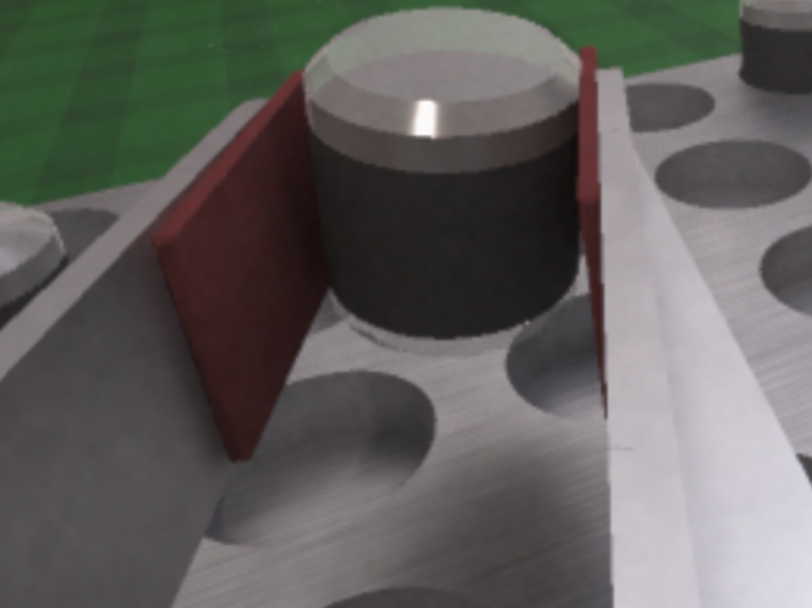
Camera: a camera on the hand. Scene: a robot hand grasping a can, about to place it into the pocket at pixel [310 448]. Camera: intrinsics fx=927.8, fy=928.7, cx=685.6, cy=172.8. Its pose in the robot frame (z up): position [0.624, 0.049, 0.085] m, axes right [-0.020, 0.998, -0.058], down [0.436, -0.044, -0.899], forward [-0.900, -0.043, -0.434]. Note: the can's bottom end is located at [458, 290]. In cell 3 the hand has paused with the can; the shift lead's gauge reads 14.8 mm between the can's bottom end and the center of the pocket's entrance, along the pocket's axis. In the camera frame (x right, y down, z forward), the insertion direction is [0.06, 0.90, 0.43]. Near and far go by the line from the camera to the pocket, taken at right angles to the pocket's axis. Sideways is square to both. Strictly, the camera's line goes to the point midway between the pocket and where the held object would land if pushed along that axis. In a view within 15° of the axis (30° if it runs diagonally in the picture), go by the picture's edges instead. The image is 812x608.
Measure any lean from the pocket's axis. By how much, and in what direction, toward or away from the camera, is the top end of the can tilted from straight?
8° toward the camera
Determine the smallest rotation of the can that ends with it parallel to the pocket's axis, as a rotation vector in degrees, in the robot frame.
[9, -5, 0]
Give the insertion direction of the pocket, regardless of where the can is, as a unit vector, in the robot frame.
[0.00, 0.00, -1.00]
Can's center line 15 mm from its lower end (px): [453, 164]
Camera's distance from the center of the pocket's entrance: 10.8 cm
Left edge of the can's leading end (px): [355, 309]
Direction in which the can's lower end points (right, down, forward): [-0.09, 0.86, 0.51]
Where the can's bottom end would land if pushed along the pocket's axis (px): [481, 405]
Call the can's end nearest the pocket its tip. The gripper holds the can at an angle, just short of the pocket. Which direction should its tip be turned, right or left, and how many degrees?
Right, 6 degrees
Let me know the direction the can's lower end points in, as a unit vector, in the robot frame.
[-0.08, -0.15, -0.99]
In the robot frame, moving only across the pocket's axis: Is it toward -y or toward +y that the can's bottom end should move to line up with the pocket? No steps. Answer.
-y
